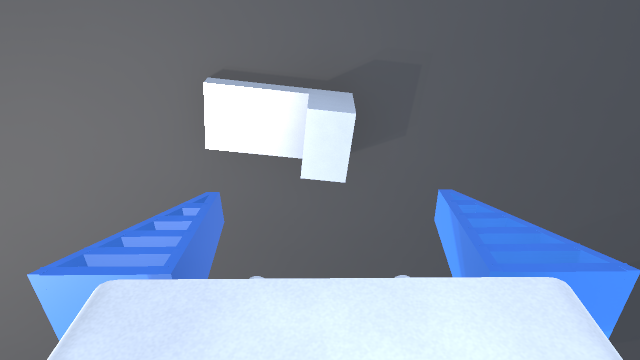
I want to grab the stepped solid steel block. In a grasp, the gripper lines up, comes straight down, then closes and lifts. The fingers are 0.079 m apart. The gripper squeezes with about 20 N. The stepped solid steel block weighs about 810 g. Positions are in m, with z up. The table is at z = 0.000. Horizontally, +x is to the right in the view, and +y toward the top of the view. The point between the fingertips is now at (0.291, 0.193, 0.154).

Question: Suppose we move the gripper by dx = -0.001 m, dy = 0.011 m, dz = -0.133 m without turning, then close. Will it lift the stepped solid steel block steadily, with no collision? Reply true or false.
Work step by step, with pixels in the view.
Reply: Open fingertips: (263, 79) and (387, 77)
Their height above the table: 0.021 m
Way in: clear.
Between the pads: nothing. They close 0.006 m to the side of it.
Answer: false
